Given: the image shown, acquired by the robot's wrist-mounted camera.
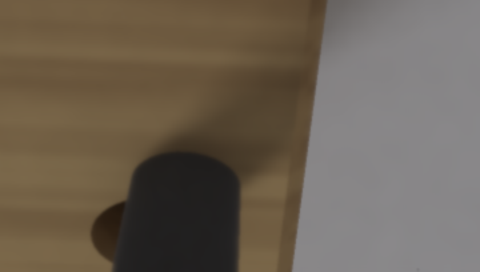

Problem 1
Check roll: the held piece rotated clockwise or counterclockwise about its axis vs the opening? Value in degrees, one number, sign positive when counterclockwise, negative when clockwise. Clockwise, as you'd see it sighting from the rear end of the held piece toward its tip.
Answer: 3
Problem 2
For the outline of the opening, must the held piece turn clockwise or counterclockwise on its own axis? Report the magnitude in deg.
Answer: Clockwise, 3°
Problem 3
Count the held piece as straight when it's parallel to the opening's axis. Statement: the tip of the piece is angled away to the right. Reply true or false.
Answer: true
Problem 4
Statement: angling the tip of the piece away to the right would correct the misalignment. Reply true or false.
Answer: false
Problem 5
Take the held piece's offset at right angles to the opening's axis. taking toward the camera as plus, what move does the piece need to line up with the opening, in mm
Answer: -5.0 mm
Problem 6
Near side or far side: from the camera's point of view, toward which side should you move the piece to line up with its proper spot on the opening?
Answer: Far side
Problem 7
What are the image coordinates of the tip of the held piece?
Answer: (185, 184)
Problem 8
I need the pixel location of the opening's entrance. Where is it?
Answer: (151, 235)
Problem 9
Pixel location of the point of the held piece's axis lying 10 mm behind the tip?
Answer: (176, 257)
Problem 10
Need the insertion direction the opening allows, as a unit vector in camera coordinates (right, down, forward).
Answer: [0.00, -0.33, 0.94]
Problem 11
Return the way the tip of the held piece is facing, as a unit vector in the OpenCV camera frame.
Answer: [0.14, -0.33, 0.93]
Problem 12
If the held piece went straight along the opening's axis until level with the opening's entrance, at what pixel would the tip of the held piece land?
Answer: (184, 179)
